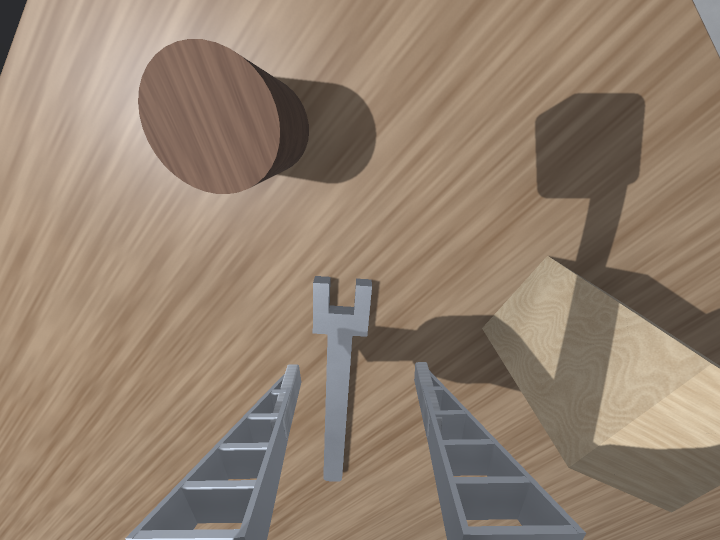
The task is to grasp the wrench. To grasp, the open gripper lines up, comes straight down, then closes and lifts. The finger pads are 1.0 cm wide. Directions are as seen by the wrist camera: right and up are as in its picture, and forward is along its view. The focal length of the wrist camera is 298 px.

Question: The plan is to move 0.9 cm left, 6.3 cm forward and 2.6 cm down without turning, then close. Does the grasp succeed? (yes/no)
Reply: yes

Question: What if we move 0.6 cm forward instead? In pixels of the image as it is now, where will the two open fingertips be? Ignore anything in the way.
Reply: (302, 369) and (412, 367)

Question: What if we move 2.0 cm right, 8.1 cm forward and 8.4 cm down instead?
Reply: (345, 443) and (420, 442)

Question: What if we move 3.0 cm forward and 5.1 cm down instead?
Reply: (309, 438) and (405, 436)

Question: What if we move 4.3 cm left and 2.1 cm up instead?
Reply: (219, 334) and (333, 331)

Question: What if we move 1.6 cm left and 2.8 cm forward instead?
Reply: (283, 357) and (380, 355)
